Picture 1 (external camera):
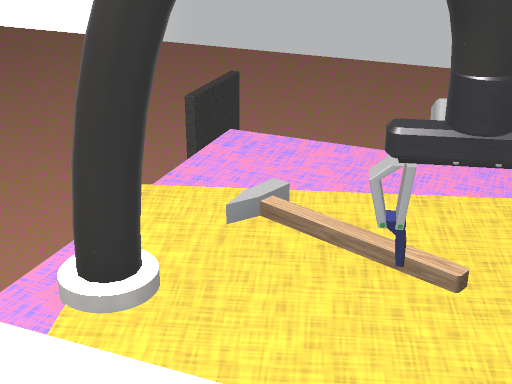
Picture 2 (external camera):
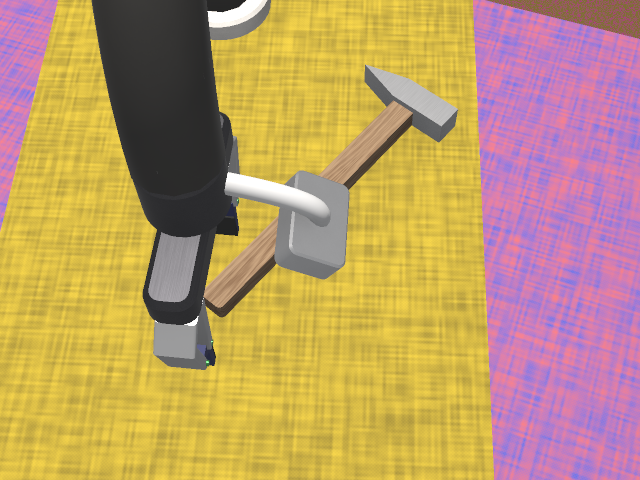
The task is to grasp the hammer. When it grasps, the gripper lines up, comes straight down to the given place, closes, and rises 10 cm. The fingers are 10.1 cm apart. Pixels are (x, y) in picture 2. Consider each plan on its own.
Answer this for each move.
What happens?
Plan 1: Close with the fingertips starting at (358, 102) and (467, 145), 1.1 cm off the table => It's held firmly, and lifts cleanly.
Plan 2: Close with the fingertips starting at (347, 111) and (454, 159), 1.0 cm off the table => It's held firmly, and lifts cleanly.
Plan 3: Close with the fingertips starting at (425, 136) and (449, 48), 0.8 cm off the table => It's held firmly, and lifts cleanly.
